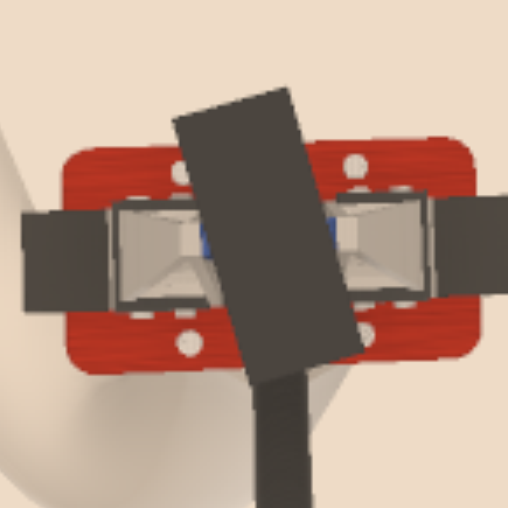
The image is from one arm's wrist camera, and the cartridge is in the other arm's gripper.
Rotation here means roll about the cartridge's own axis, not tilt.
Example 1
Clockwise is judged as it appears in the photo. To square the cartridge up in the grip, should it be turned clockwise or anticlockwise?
clockwise
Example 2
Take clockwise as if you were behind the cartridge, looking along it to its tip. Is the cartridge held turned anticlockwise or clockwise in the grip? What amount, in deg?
14 deg clockwise
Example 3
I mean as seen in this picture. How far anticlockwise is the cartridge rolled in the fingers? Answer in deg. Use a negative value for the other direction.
14
